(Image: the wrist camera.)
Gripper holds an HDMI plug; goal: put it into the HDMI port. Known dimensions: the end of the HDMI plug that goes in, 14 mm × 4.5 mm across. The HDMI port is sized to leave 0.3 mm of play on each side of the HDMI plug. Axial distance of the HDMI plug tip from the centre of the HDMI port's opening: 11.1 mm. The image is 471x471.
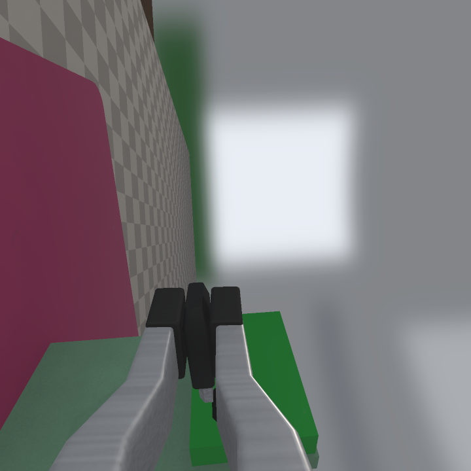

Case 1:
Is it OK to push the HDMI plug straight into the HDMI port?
No. Roll the HDMI plug 2° anticlockwise, as seen from its back end. Move the HDMI plug 3.6 mm to the right. Then guide it straight in.

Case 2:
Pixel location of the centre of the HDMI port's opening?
(218, 403)

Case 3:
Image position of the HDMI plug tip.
(207, 384)

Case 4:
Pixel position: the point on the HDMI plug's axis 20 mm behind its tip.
(201, 342)

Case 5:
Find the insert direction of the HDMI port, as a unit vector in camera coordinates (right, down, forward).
[0.02, 0.88, 0.47]

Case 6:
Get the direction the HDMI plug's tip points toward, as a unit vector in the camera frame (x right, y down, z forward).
[0.05, 0.89, 0.45]

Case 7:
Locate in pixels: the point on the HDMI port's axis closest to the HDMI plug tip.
(217, 383)
